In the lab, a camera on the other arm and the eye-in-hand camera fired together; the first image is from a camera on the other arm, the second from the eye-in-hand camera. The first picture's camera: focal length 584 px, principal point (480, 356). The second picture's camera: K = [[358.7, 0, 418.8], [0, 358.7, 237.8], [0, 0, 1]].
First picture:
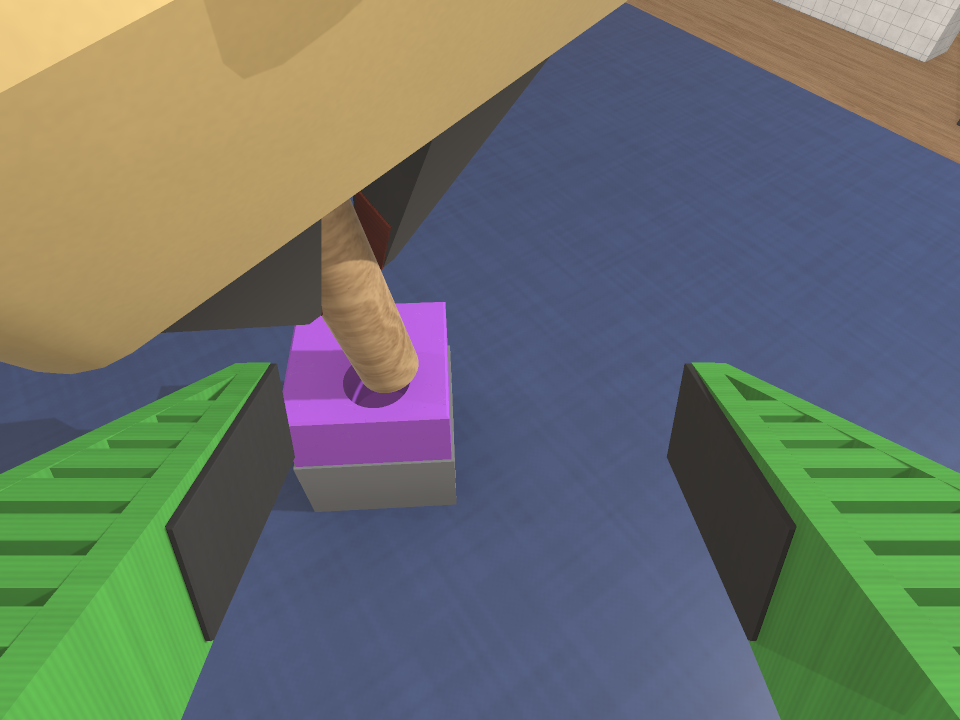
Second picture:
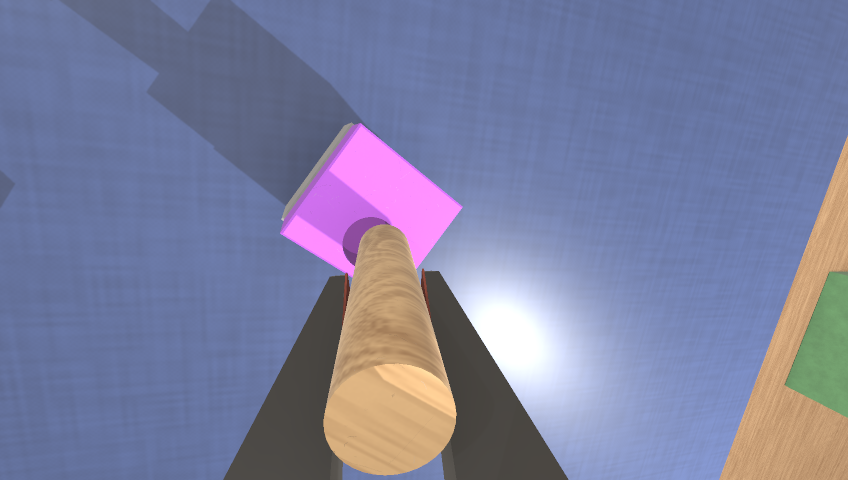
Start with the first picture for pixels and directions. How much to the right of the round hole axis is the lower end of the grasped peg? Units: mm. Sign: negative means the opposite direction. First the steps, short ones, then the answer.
Tip at (389, 366), round hole at (376, 380)
Gap along the axis ≈ 4.7 mm
Pushed straight in, it lands at (390, 374)
Its miss has a component of 14.5 px to the right
Scale that way ≈ 2.84 px/mm
Offset = 14.5 / 2.84 = 5.1 mm
=> 5.1
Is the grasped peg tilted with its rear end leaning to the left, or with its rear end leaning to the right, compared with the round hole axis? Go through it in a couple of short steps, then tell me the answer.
Tip at (389, 366)
50 mm back along its center line: (341, 276)
If it were straight, that would be at (369, 260)
The difference has a component of 30.2 px to the left
At about 3.6 px/mm, that's 30.2 / 3.6 = 8.4 mm
Its rear end leans asin(8.4 / 50) = 10° that way, so its tip points to the right
=> Left
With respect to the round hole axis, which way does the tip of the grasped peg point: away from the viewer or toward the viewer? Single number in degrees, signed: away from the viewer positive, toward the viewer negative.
4
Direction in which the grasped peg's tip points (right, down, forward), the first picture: [0.13, 0.52, 0.84]
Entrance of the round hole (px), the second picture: (370, 243)
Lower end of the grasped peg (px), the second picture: (384, 248)
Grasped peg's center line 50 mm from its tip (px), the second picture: (386, 296)
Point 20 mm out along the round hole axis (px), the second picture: (378, 257)
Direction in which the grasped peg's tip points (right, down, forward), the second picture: [-0.11, -0.25, 0.96]
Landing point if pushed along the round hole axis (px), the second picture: (382, 245)
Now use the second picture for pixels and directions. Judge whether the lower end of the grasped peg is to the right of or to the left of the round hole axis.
Right
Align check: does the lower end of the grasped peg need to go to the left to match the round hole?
Yes
